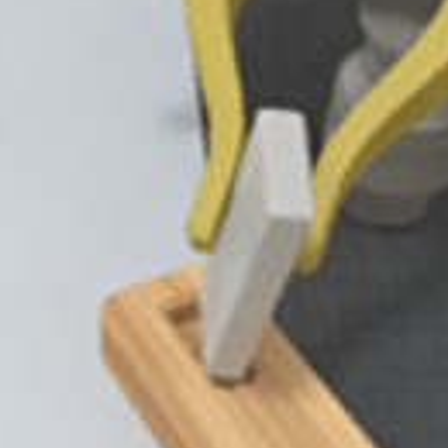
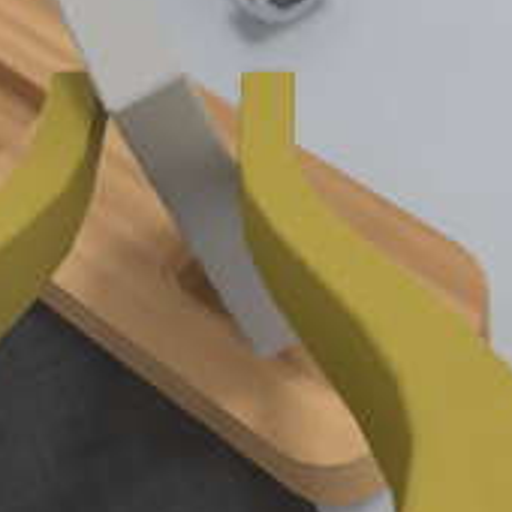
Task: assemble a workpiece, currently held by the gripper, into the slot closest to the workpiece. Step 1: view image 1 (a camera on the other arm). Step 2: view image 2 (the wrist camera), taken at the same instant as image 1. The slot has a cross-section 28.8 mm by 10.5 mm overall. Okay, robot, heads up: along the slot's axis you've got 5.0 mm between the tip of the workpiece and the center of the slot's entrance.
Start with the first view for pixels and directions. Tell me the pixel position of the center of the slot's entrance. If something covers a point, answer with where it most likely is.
(212, 337)
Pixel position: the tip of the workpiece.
(220, 329)
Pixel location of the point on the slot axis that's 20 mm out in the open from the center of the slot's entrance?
(222, 272)
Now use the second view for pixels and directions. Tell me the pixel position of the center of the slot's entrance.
(272, 301)
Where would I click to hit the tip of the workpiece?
(253, 271)
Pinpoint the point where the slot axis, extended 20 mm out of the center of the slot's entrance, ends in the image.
(250, 218)
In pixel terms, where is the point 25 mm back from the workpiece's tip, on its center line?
(187, 156)
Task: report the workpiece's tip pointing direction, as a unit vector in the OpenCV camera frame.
[0.28, 0.62, 0.73]
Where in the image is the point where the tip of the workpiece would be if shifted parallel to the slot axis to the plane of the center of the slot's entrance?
(258, 290)
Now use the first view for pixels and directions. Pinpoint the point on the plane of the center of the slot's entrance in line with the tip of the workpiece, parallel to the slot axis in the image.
(217, 345)
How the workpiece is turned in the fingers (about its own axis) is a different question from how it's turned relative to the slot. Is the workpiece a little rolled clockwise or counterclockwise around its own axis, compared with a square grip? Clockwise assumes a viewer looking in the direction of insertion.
counterclockwise
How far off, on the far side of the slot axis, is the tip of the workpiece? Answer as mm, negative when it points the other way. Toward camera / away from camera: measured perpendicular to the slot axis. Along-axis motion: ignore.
-2.1
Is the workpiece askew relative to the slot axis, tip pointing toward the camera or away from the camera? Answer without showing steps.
away
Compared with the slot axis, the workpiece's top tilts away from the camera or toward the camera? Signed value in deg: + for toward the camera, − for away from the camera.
5
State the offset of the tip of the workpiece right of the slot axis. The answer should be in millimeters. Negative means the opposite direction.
1.4
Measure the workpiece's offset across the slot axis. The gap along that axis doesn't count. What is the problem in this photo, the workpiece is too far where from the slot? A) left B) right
B
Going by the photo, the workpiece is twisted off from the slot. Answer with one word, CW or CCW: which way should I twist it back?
CCW
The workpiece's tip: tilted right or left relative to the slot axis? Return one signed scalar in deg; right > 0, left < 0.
-9
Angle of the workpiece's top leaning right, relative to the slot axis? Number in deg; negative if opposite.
9
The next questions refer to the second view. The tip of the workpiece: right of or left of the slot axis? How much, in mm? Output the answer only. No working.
1.4 mm left
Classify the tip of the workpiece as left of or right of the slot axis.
left
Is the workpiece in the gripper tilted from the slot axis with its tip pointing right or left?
right
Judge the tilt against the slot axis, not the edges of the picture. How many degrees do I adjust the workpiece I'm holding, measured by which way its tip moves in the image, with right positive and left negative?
-9°
